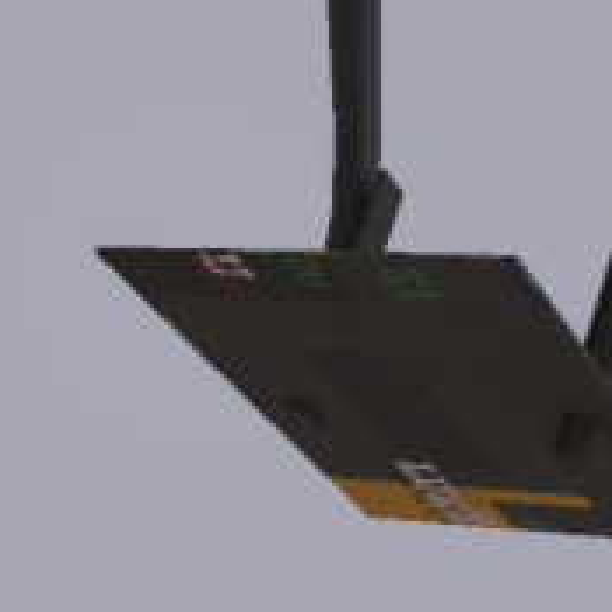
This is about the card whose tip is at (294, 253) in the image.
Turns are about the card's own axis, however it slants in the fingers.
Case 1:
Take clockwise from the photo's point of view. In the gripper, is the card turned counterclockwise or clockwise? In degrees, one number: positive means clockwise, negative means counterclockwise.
-6
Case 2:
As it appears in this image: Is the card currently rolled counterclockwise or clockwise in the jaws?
counterclockwise
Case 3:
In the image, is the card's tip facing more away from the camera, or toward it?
toward
